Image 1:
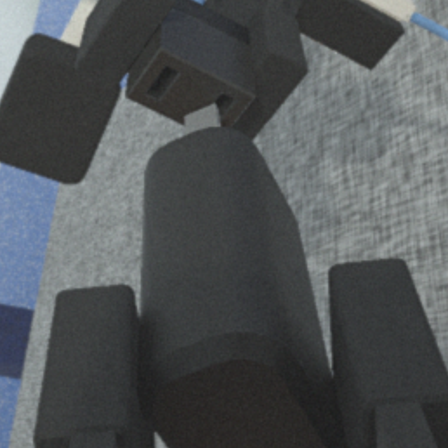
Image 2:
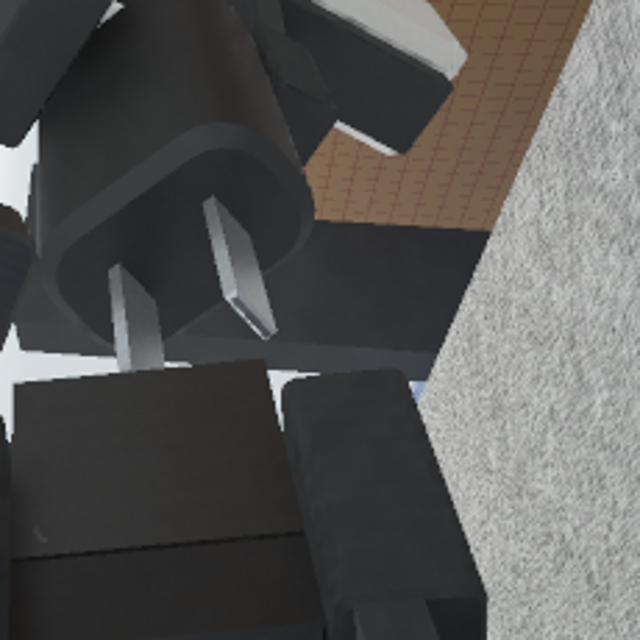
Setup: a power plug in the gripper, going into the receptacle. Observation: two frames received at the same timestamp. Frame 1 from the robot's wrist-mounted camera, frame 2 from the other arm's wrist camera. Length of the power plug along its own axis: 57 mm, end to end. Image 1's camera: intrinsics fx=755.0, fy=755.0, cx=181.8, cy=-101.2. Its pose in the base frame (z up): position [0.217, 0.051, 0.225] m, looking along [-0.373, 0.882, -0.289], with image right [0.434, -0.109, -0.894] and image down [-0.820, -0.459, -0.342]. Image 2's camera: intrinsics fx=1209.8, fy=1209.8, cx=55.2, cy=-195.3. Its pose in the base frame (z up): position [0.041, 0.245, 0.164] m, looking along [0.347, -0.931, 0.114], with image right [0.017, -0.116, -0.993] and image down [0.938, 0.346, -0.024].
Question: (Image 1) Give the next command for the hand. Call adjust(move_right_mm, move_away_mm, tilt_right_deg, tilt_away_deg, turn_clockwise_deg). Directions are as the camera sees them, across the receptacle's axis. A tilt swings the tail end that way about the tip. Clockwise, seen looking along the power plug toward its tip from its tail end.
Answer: adjust(-4.8, -3.2, -2, 4, -33)
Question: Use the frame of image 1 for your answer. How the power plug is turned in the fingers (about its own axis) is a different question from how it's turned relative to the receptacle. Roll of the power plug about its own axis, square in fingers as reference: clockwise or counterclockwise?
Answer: Counterclockwise
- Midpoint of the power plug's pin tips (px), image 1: [215, 137]
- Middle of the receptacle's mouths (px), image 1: [190, 97]
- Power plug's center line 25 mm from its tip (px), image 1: [226, 237]
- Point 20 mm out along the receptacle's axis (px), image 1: [189, 173]
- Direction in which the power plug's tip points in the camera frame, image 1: [-0.02, -0.34, 0.94]
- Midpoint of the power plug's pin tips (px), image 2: [197, 354]
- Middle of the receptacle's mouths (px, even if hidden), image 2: [144, 427]
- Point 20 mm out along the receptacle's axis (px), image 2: [127, 268]
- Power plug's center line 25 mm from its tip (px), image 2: [168, 200]
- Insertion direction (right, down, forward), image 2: [0.02, 0.35, -0.94]
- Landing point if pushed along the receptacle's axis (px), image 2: [208, 420]
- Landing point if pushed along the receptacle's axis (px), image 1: [214, 110]
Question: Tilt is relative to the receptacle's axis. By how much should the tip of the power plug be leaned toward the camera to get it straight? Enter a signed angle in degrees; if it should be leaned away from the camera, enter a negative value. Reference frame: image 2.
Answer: -5°
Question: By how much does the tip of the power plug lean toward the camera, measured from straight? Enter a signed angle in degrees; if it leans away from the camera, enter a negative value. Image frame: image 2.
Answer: 5°
